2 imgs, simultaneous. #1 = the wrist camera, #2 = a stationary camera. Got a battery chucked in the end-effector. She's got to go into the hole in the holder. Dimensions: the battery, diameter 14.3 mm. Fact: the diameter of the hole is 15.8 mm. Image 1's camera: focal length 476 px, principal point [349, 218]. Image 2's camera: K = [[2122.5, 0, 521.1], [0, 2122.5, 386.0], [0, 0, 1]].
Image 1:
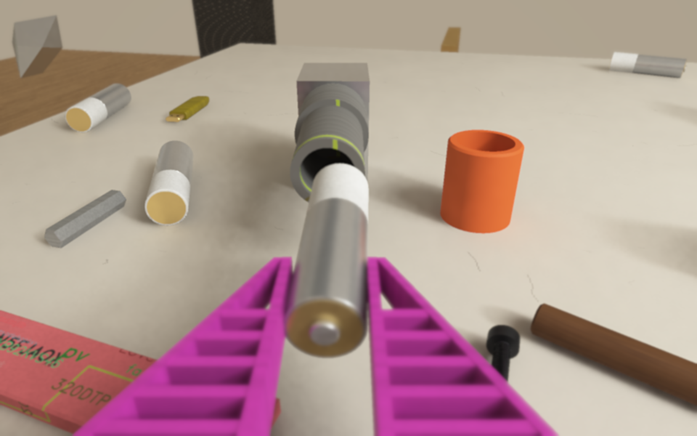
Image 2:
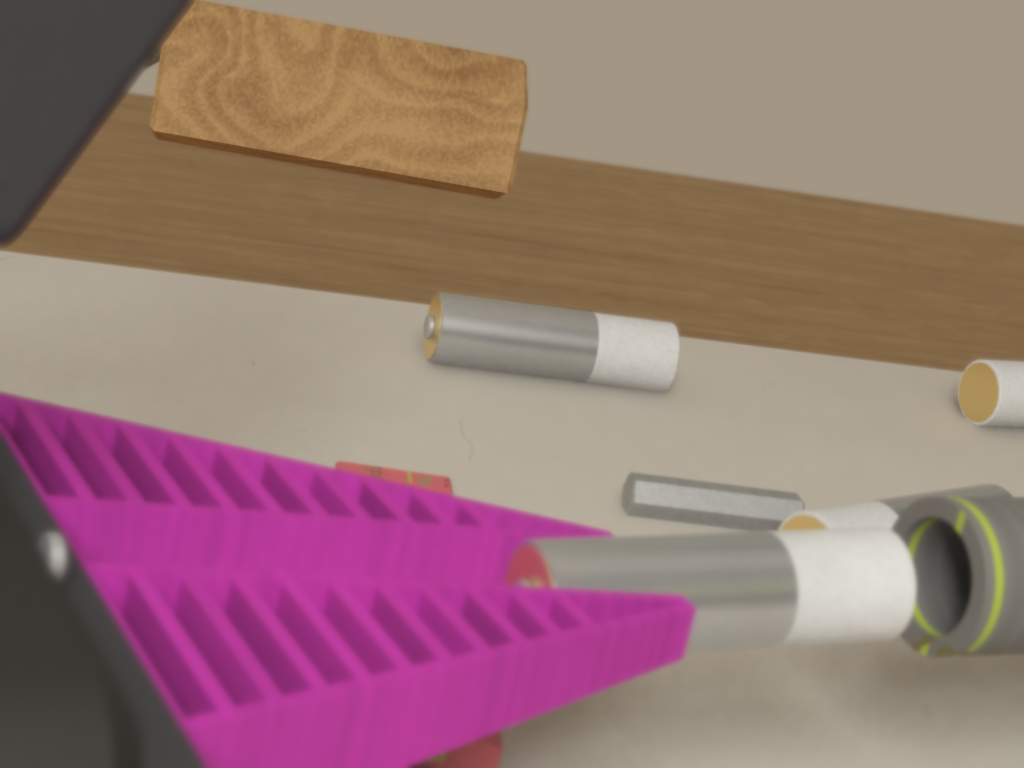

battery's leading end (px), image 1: [340, 188]
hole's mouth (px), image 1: [327, 174]
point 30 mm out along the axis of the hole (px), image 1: [321, 229]
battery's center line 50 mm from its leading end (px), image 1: [324, 330]
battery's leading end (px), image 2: [884, 583]
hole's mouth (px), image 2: [932, 576]
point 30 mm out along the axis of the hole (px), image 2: [741, 579]
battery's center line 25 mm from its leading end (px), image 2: [713, 591]
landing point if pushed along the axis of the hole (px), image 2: [952, 582]
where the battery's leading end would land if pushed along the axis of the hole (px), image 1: [341, 171]

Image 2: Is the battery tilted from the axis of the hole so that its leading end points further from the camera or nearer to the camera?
nearer

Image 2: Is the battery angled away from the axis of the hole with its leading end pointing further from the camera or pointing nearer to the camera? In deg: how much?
nearer, 3°

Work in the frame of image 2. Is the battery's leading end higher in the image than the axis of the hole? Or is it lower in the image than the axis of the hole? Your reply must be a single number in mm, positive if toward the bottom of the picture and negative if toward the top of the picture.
0.8

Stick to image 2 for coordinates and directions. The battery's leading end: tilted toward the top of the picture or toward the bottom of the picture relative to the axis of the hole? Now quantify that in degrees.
up, 1°

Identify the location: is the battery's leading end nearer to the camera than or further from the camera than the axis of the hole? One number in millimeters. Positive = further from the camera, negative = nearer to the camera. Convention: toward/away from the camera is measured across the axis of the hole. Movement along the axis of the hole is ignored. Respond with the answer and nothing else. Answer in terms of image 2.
-3.9

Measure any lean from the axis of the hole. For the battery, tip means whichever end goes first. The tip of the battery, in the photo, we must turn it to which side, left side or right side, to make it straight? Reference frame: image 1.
left

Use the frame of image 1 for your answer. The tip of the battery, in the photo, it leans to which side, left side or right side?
right

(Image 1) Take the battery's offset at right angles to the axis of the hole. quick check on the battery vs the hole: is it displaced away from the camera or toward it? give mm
toward the camera, 1.4 mm

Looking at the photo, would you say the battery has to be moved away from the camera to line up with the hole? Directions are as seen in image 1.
Yes
